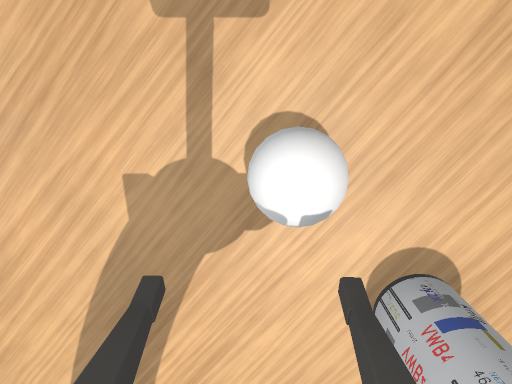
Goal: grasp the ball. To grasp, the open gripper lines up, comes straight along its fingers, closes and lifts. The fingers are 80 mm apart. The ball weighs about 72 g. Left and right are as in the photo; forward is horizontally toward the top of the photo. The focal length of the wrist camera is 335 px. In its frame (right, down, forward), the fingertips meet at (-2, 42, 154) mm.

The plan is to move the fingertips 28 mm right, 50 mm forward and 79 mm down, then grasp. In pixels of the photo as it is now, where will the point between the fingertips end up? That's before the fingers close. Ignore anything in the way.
(298, 153)

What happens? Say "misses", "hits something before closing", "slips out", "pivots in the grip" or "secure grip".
secure grip

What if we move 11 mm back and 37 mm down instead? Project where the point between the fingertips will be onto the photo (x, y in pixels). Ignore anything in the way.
(253, 267)

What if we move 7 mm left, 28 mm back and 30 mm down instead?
(241, 300)
